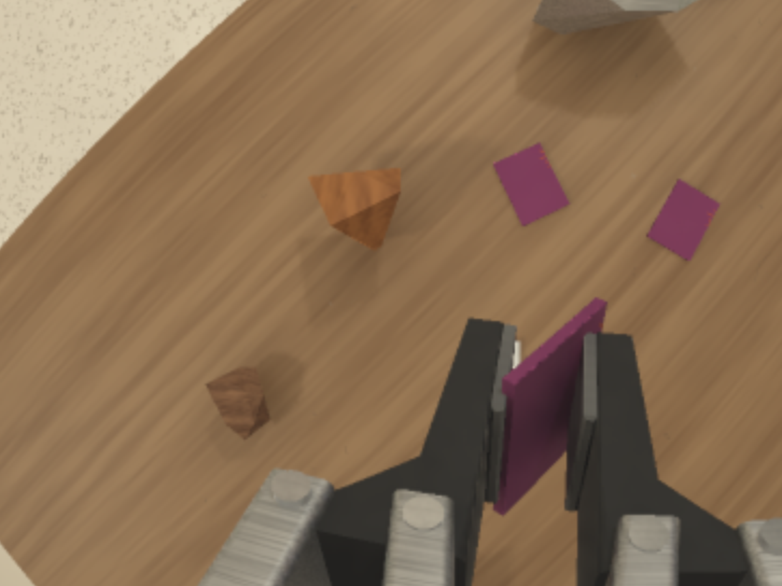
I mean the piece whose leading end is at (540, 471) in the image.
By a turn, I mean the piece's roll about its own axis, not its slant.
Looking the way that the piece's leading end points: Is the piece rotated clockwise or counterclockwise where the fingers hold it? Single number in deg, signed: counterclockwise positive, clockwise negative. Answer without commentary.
-32

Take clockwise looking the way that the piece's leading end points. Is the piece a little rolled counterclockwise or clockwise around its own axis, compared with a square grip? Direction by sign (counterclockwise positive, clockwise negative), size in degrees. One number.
-32

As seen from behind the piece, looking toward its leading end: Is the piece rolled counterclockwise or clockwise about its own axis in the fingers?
clockwise
